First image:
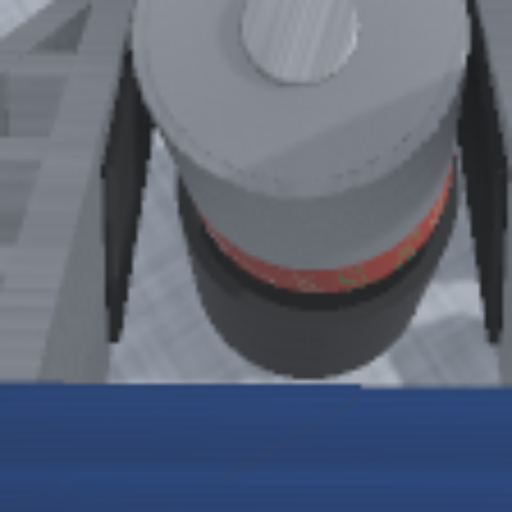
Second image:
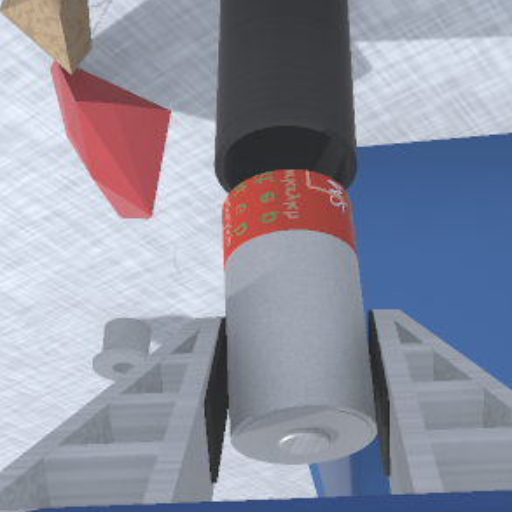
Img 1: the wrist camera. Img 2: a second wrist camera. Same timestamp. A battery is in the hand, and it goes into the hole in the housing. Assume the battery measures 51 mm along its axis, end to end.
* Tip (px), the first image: (320, 163)
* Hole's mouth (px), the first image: (318, 184)
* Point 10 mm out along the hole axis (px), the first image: (320, 164)
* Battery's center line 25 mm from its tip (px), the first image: (310, 105)
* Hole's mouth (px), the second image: (285, 168)
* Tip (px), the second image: (286, 209)
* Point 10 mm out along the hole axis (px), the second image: (286, 207)
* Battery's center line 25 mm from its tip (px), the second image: (294, 315)
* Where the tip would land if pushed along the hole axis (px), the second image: (285, 169)
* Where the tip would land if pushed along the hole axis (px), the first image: (318, 183)
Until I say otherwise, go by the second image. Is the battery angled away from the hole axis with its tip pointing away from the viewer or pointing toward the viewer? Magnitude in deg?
0°
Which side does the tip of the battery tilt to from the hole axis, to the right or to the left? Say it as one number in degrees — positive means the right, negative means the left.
-3
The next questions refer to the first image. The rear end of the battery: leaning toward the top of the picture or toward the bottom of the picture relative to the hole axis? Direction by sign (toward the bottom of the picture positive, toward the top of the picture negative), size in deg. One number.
0
